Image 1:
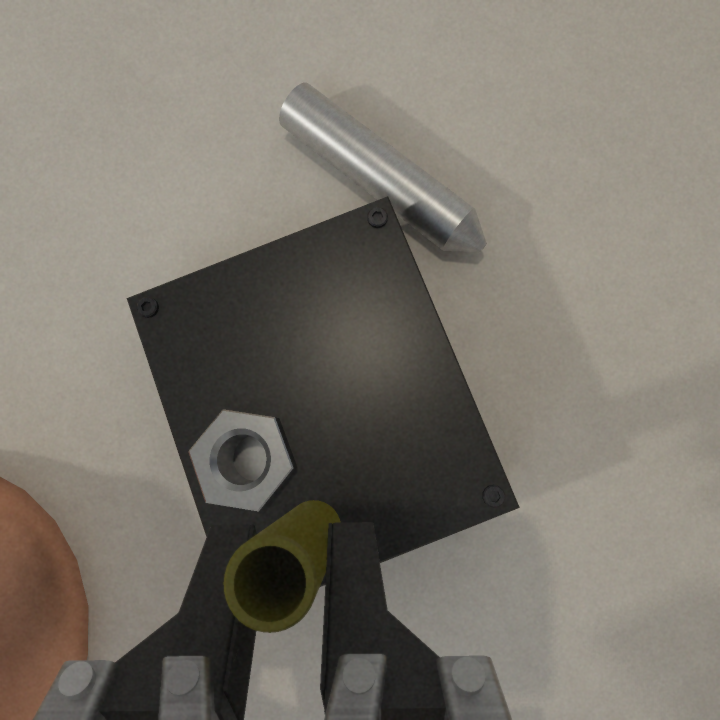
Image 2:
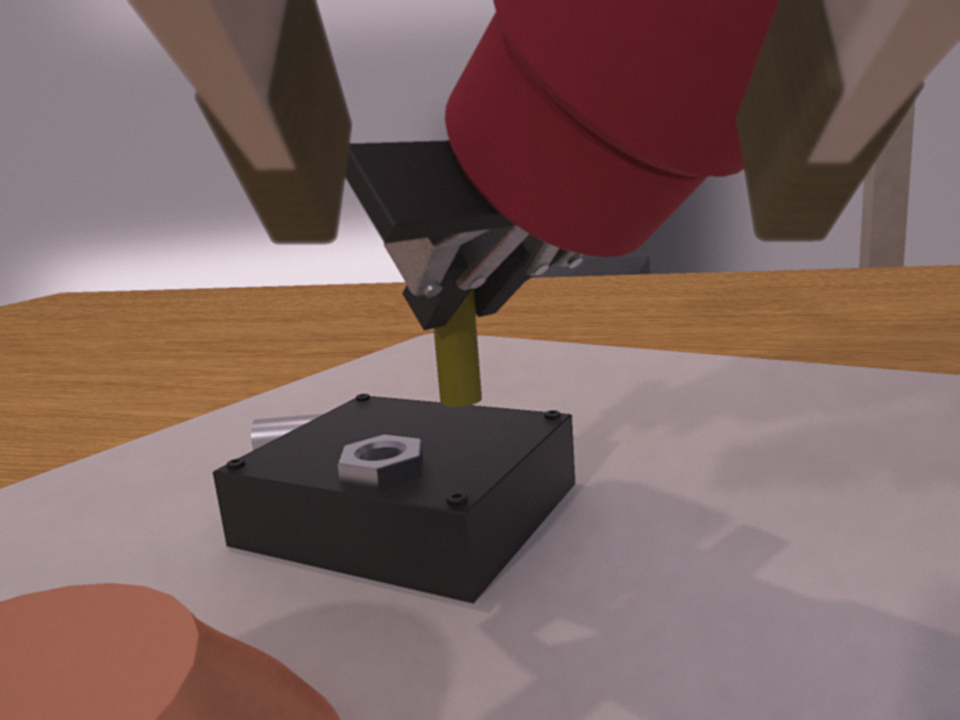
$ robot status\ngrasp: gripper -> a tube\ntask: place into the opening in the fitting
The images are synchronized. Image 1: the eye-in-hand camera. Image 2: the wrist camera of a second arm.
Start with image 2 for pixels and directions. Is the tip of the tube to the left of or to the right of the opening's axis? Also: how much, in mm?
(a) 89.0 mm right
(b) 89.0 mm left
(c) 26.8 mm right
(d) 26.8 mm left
c
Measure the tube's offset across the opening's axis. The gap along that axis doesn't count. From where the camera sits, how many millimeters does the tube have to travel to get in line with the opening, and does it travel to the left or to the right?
26.8 mm, to the left
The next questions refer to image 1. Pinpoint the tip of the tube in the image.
(313, 528)
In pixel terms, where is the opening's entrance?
(240, 459)
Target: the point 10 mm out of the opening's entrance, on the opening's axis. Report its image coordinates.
(230, 460)
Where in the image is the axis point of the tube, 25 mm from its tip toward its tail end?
(299, 546)
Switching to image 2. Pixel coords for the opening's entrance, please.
(380, 450)
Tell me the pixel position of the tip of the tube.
(461, 400)
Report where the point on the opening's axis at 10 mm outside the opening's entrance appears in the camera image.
(376, 420)
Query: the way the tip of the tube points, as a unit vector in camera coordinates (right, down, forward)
[0.08, 0.97, 0.24]
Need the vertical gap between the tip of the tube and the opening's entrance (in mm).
13.8 mm
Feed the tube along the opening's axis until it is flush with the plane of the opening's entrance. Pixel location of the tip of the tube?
(464, 441)
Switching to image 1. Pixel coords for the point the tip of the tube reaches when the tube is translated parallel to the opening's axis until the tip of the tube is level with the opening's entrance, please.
(320, 520)
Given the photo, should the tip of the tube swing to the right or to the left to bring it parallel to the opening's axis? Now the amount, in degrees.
Right, 1 degree
